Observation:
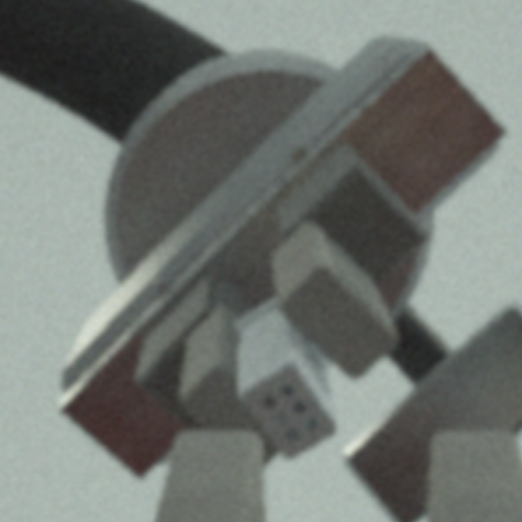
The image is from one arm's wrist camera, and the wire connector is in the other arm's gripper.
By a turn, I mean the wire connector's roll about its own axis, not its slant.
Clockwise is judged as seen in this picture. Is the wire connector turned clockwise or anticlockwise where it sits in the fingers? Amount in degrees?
Clockwise, 12°
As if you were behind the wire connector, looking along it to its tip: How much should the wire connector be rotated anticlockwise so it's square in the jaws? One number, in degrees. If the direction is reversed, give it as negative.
-12
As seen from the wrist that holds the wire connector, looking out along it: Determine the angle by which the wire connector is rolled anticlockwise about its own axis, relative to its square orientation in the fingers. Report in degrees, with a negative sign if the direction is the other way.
12
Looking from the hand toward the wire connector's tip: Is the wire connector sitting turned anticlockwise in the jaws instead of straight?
Yes
